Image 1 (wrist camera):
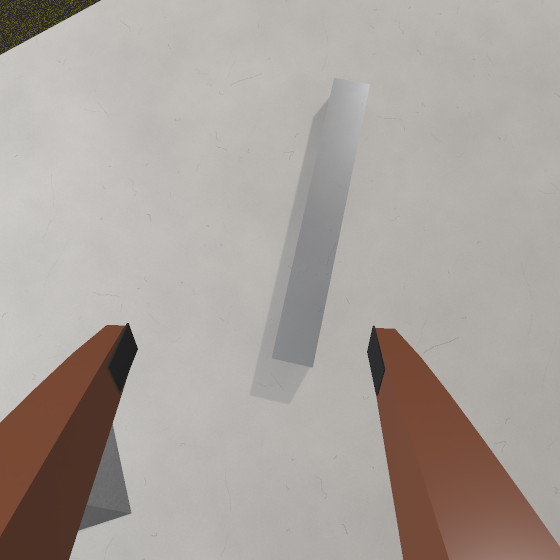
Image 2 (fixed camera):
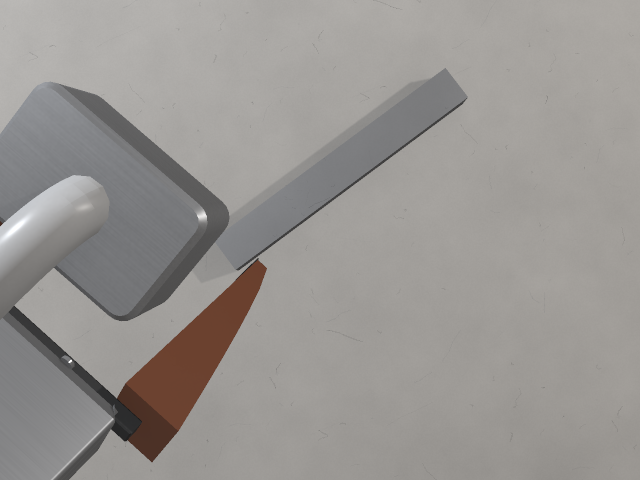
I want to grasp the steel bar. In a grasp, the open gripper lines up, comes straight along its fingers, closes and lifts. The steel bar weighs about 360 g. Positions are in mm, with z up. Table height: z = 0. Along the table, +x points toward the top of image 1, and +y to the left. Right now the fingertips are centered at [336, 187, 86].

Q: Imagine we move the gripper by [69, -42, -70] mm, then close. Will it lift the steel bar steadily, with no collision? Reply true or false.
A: true
